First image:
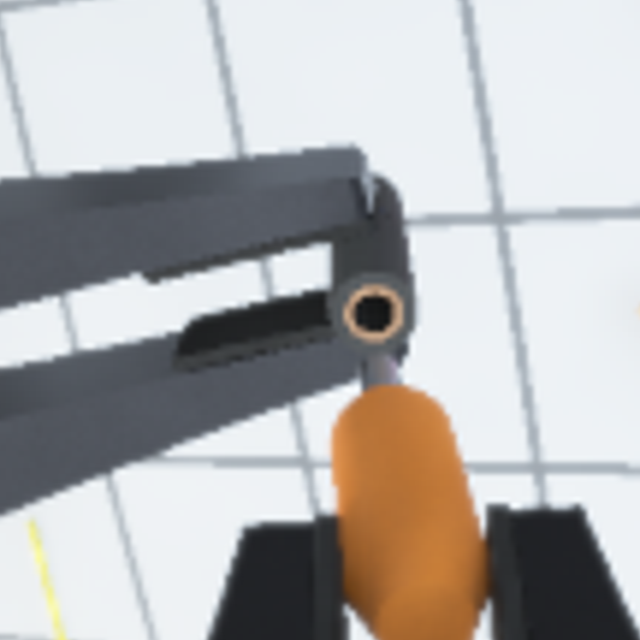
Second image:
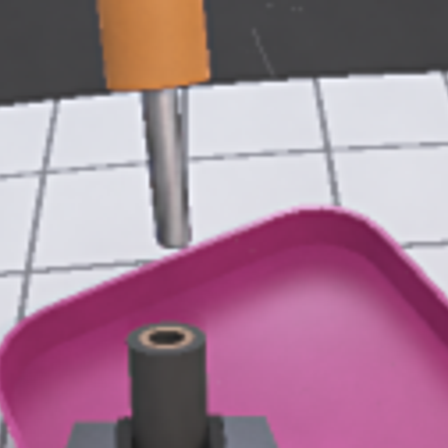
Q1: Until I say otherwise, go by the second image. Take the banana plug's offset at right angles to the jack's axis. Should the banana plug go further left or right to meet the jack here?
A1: left
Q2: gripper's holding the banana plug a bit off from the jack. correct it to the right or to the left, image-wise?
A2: to the left
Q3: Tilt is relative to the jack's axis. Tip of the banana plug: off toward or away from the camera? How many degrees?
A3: Toward, 3°
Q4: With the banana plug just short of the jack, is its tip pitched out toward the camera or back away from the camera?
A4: Out toward the camera
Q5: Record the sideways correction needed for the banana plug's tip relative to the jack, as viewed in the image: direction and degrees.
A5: Left, 4°
